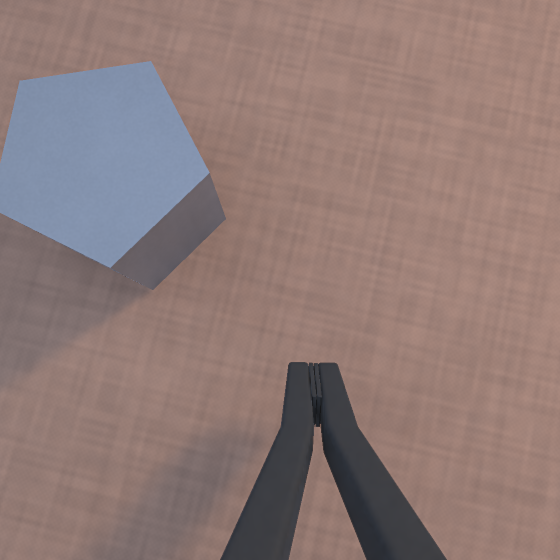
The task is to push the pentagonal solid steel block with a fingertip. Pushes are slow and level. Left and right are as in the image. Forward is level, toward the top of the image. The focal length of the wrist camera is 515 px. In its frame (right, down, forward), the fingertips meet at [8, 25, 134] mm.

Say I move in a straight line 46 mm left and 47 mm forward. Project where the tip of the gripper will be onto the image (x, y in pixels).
[141, 201]

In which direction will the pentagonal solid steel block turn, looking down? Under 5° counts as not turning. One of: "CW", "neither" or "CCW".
neither

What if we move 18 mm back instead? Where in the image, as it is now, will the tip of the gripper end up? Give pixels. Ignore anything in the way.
[313, 450]

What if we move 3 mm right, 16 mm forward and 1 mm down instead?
[322, 316]
